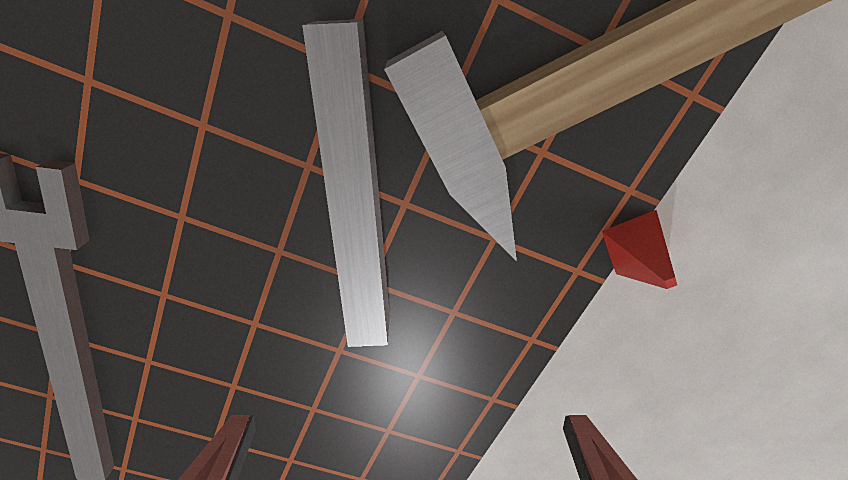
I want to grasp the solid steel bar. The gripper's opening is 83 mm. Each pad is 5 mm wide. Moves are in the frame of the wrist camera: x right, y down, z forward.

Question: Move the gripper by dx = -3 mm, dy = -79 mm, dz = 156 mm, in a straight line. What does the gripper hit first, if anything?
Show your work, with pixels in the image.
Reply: Path of the gripper's tip: (410, 421) to (412, 188)
Height above the table: 166 mm to -9 mm
After 136 mm, a finger hits the hammer at (493, 220).
Answer: The hammer

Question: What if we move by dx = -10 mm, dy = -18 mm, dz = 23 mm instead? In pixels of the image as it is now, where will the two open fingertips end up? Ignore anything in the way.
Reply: (248, 337) and (511, 338)

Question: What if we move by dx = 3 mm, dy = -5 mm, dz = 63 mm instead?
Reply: (316, 349) and (525, 350)
